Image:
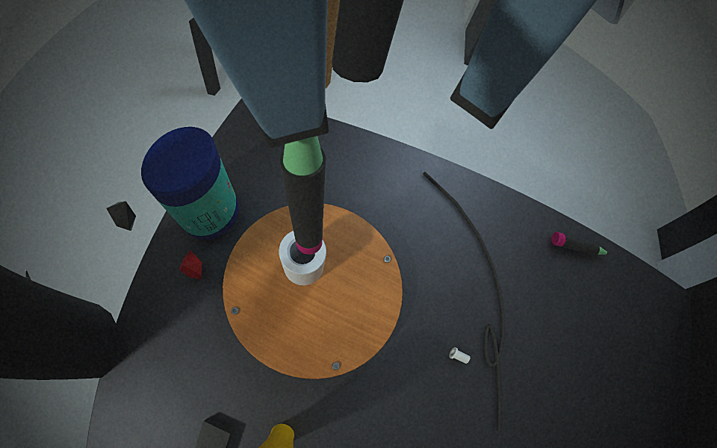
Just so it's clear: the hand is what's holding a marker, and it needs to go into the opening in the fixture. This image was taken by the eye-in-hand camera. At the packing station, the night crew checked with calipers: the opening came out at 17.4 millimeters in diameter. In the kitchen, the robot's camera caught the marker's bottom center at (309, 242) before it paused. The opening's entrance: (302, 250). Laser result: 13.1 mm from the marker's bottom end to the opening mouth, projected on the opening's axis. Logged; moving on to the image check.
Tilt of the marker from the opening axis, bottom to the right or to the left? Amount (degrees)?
Right, 2 degrees

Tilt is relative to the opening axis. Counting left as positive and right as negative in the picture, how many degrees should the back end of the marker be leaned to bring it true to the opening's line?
-2°

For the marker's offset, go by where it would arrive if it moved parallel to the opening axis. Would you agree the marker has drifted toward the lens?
No

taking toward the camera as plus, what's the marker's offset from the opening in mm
-1.2 mm

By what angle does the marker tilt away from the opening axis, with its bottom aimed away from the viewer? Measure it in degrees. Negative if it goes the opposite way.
0

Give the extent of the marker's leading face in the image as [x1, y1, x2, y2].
[297, 231, 320, 253]

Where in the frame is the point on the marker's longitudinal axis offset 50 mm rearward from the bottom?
(306, 205)

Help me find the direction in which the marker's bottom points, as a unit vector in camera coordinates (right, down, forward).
[-0.13, 0.40, 0.91]

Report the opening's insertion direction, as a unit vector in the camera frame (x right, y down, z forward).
[-0.16, 0.39, 0.91]

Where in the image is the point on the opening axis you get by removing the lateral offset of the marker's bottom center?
(302, 244)

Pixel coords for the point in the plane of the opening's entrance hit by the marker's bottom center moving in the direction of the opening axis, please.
(309, 248)

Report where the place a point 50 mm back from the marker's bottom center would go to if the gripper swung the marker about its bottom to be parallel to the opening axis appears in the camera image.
(310, 206)

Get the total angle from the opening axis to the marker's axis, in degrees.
2 degrees
